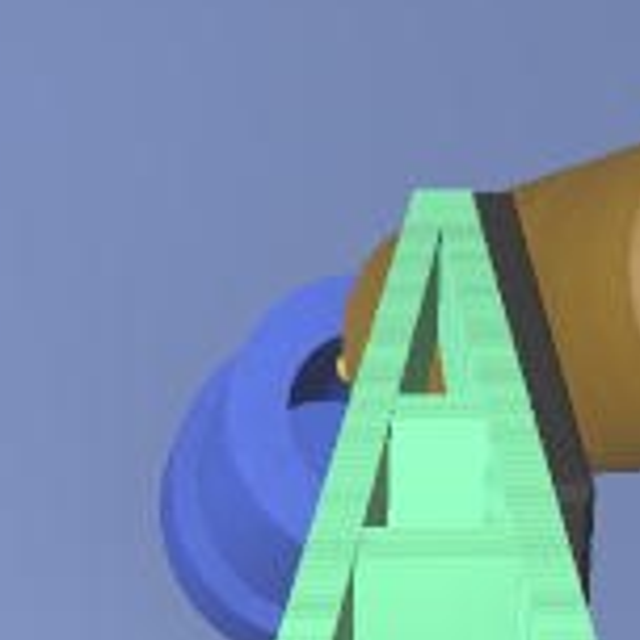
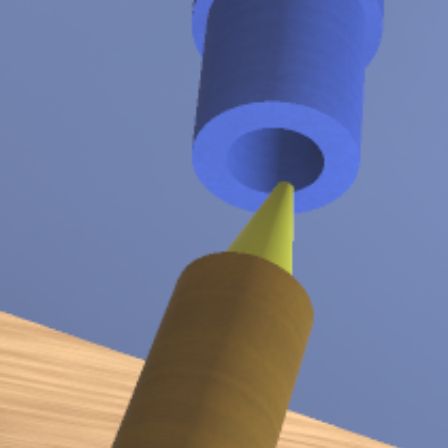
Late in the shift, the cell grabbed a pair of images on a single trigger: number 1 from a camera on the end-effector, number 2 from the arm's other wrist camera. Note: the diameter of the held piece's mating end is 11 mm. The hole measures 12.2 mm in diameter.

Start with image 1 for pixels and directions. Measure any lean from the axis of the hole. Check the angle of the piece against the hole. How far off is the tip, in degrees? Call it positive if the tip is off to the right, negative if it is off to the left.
-11°
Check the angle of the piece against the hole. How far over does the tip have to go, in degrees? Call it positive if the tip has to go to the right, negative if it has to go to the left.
+11°
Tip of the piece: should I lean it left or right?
Right.
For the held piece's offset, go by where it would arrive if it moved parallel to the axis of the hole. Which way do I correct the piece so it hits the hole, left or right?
right
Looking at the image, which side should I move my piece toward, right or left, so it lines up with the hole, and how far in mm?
Right, 2 mm
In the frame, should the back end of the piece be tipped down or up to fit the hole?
up
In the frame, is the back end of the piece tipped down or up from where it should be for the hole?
down
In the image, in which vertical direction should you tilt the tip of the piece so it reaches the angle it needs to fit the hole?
Down
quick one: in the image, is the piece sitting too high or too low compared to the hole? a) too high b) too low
a
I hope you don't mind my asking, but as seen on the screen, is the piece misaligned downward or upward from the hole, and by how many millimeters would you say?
Upward, 3 mm
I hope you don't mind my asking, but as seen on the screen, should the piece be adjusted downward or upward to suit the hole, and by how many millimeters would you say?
Downward, 3 mm
